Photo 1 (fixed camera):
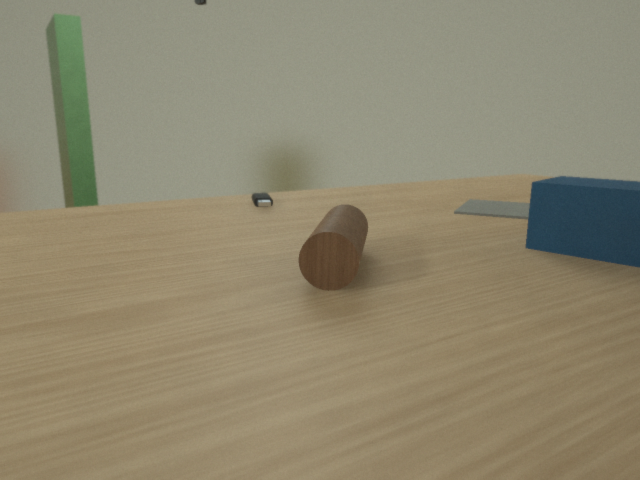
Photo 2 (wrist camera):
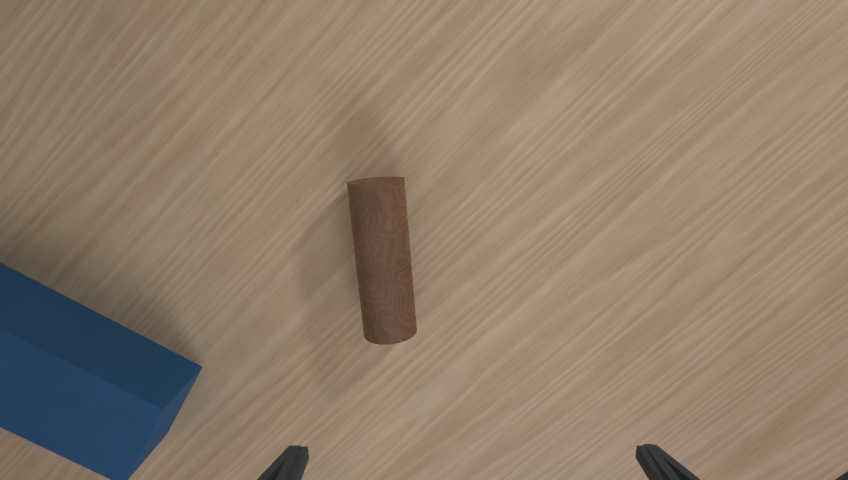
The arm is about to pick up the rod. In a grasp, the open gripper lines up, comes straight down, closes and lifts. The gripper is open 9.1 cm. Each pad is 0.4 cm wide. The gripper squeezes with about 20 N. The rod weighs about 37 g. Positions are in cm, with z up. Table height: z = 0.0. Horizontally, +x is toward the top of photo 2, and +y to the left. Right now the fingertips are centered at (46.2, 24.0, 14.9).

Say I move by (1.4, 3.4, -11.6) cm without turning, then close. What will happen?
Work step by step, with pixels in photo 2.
Open fingertips: (298, 273) and (476, 271)
Their height above the table: 3.3 cm
Way in: clear.
Between the pads: nothing. They close 0.3 cm short of it.
Answer: The fingers miss it, and close on air.
